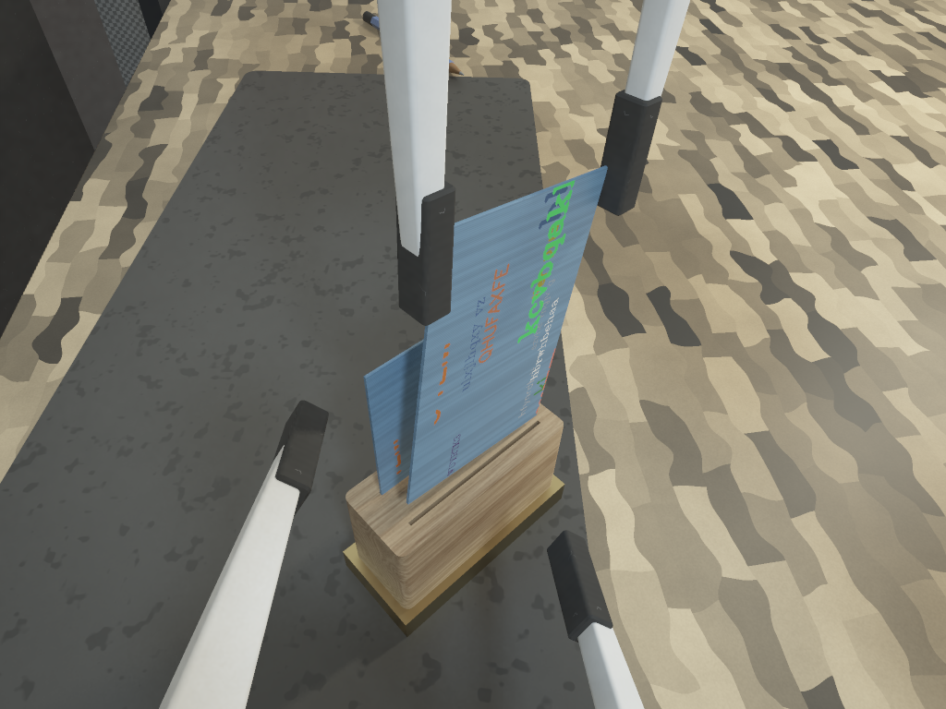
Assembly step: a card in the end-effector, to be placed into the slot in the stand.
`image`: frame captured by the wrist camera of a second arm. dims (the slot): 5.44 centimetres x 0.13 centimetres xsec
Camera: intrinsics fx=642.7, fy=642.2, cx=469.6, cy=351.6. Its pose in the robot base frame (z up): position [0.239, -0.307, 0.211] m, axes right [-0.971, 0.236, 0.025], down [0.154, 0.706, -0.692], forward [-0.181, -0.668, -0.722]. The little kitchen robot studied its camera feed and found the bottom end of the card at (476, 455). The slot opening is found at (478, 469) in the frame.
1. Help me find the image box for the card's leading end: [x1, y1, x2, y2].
[409, 415, 533, 502]
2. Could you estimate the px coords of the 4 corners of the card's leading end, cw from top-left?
(409, 500), (531, 415), (533, 417), (412, 502)
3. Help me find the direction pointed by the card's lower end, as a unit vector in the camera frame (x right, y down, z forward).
[-0.13, 0.74, 0.65]
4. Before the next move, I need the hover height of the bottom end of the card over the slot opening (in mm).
5.9 mm
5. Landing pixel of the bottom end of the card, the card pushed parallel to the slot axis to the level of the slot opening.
(475, 466)
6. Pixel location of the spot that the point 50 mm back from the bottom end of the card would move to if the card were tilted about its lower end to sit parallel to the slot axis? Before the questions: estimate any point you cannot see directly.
(483, 336)
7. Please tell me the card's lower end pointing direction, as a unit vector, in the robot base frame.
[0.12, 0.06, -0.99]
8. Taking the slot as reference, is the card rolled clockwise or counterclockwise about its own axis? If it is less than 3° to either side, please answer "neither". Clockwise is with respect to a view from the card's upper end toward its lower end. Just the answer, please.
neither
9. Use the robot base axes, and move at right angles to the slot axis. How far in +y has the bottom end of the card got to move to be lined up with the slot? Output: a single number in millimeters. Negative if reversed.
+1.1
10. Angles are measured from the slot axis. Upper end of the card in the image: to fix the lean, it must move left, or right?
left
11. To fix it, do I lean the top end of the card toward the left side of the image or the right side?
Left side
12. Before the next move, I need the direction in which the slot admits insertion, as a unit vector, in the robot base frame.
[0.00, 0.00, -1.00]
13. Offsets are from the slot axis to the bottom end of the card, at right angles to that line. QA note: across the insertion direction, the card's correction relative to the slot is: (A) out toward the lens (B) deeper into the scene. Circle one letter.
A
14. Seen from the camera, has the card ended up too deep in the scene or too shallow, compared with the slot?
Too deep
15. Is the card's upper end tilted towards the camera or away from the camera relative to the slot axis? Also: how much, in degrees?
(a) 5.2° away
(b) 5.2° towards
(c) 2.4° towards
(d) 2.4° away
a
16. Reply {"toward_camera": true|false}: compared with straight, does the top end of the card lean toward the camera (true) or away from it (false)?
{"toward_camera": false}
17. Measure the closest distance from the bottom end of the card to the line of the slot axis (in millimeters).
1.3 mm
